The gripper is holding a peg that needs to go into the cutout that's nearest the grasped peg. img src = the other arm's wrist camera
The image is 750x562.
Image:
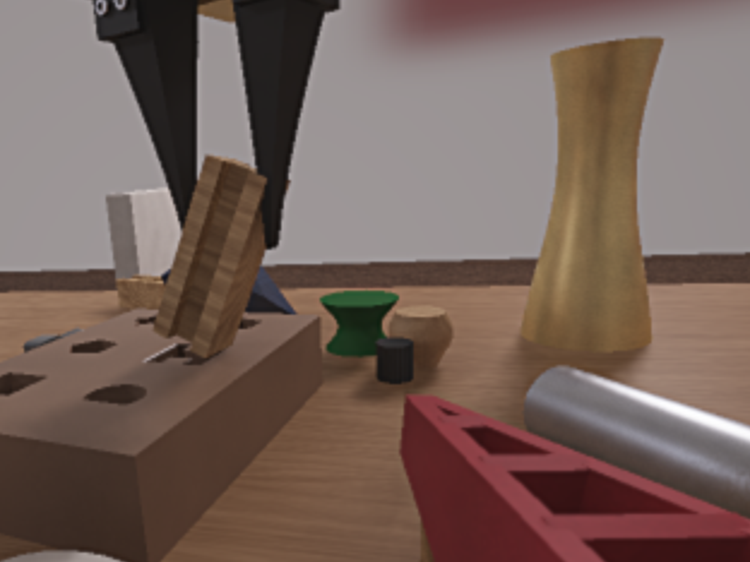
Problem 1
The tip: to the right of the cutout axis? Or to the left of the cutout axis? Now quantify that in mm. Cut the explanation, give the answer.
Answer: right, 2.5 mm

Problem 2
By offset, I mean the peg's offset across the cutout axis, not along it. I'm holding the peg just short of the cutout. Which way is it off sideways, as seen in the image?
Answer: Right.

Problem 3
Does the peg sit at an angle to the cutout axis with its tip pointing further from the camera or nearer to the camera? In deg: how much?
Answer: further, 8.4°

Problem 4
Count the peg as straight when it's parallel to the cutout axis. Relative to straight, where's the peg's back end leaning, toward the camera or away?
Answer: It's leaning toward the camera.

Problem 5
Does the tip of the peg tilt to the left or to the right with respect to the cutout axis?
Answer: left

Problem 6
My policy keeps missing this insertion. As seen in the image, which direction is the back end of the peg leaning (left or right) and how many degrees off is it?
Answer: Right, 21.8 degrees

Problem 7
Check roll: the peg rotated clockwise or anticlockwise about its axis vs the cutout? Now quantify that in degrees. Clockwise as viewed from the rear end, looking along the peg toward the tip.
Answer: anticlockwise, 0.9°

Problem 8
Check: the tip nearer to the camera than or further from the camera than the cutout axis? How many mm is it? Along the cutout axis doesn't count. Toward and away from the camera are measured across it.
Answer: Unclear from this view: somewhere between 12.0 mm nearer and 1.0 mm further. A closer look or another angle would help.

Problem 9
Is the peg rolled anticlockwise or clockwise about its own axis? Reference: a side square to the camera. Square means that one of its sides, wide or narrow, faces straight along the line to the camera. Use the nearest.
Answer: clockwise

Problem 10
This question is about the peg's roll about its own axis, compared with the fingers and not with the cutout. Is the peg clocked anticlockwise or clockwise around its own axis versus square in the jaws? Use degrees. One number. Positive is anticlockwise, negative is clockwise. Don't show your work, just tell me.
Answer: +10.9
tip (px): [193, 338]
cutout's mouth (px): [187, 353]
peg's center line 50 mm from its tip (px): [239, 198]
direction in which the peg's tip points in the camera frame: [-0.32, 0.89, 0.33]
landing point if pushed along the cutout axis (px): [195, 356]
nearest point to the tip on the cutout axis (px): [185, 336]
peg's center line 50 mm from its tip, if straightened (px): [179, 189]
